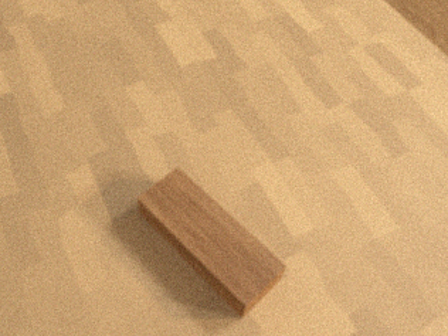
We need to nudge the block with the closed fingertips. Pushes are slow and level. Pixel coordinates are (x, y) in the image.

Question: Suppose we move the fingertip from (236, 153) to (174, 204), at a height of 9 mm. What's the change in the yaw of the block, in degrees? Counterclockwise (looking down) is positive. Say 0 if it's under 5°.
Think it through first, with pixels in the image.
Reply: In the image, it goes mostly left.
The center of mass is at (207, 237).
The push's line passes above the center of mass.
Pushing left, above the center of mass, turns it counterclockwise.
Answer: 31
